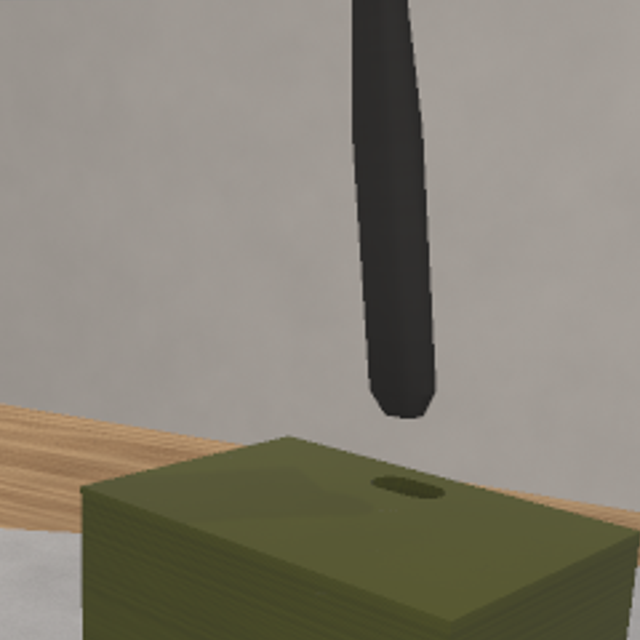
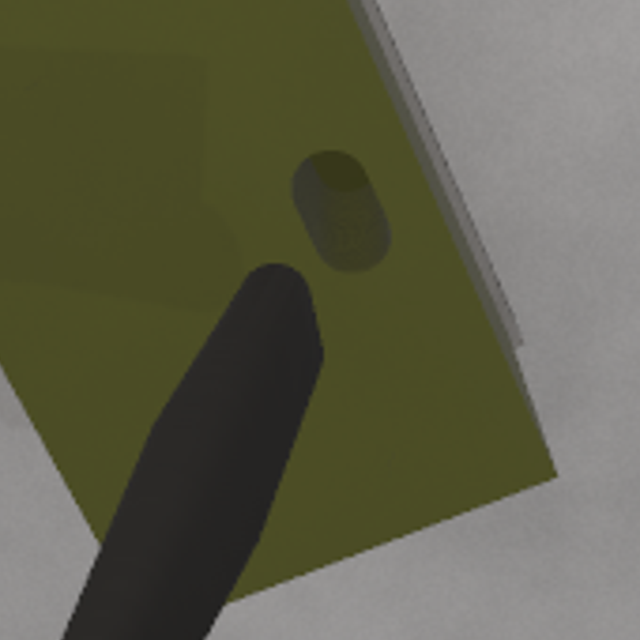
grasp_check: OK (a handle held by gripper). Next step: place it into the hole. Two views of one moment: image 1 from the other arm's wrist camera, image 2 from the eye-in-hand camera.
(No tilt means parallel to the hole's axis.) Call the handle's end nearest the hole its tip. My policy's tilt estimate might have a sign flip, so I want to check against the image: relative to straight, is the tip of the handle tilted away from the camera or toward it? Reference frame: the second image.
The tip is tilted away from the camera.
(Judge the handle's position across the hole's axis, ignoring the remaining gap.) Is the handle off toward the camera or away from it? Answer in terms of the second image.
away
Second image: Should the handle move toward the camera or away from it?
toward
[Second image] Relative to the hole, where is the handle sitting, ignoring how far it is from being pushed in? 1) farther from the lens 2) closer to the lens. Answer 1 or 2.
1
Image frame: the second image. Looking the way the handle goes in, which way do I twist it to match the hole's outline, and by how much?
Counterclockwise, 12°
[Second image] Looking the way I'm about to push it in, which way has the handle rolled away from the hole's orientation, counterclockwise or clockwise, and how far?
Clockwise, 12°.
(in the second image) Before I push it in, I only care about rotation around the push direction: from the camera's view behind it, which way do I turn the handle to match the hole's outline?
Counterclockwise
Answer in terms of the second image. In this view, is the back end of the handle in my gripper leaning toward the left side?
Yes
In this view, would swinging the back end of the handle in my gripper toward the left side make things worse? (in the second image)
Yes
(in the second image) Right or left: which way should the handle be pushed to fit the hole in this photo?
It should be pushed to the right.
